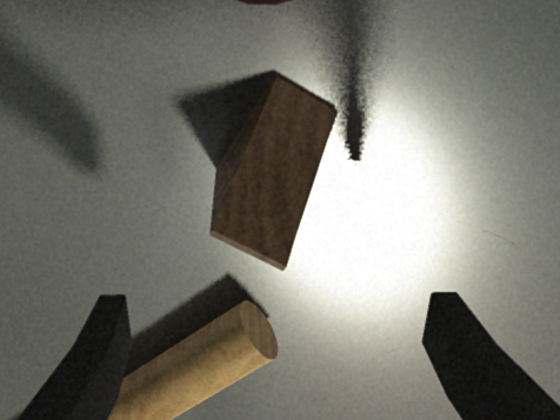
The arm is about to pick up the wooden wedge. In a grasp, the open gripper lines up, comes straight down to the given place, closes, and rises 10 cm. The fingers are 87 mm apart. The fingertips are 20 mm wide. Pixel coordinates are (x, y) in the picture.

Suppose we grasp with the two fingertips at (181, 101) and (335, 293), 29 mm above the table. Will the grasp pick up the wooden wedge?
Yes.
